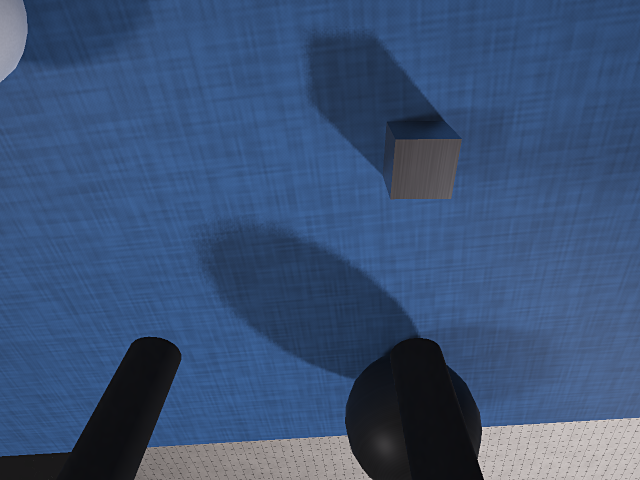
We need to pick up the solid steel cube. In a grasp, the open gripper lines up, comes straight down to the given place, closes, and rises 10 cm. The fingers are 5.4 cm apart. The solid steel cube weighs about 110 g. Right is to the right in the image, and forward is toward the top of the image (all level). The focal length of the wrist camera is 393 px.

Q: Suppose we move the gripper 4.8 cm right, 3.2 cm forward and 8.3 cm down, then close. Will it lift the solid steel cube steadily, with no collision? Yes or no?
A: Yes

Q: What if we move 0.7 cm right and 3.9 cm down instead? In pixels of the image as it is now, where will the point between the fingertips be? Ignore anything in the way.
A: (314, 266)

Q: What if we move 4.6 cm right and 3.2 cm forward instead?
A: (490, 251)

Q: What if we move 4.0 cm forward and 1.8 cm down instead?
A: (283, 183)

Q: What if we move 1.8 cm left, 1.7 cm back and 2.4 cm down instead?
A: (239, 333)
